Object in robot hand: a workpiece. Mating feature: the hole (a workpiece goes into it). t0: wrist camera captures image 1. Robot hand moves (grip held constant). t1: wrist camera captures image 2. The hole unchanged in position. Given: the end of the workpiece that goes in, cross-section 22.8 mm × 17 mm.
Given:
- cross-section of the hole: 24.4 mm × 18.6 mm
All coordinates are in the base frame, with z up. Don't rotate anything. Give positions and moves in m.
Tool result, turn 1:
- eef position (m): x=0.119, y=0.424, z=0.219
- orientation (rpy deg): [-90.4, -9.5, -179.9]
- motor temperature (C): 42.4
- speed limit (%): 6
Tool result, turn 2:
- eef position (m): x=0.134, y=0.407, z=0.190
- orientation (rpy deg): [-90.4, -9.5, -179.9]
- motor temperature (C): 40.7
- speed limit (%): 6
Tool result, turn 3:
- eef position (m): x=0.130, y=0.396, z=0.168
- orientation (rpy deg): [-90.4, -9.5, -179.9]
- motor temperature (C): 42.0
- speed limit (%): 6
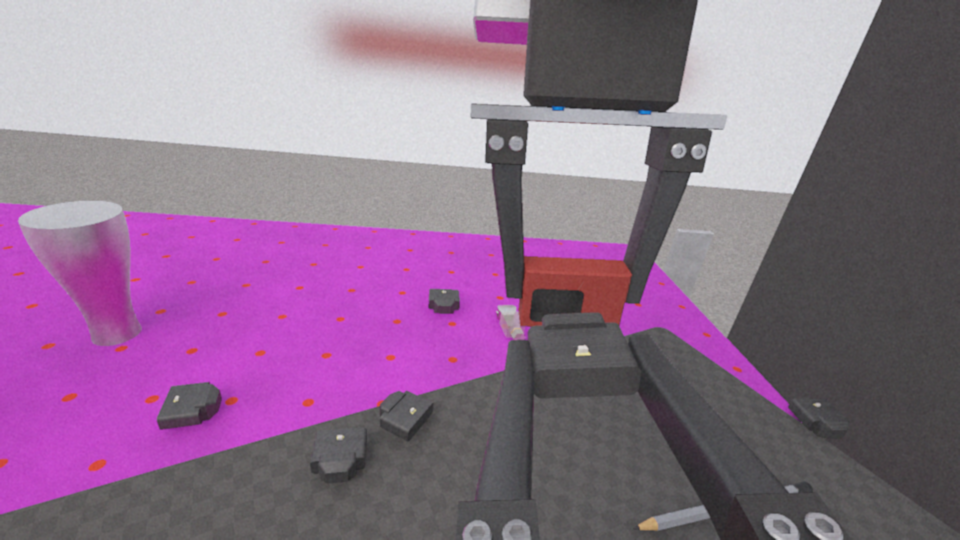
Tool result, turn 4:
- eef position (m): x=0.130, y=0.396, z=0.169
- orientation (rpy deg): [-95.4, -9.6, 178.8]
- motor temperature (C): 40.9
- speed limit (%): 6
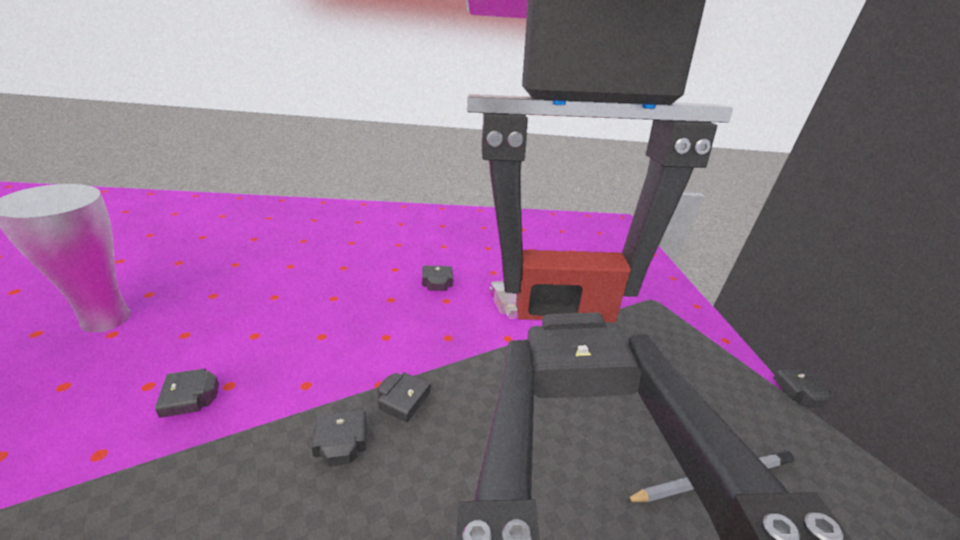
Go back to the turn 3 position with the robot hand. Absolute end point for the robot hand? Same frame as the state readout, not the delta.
x=0.130, y=0.396, z=0.168
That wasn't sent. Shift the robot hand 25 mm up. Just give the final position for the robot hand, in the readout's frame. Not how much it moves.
x=0.130, y=0.396, z=0.194
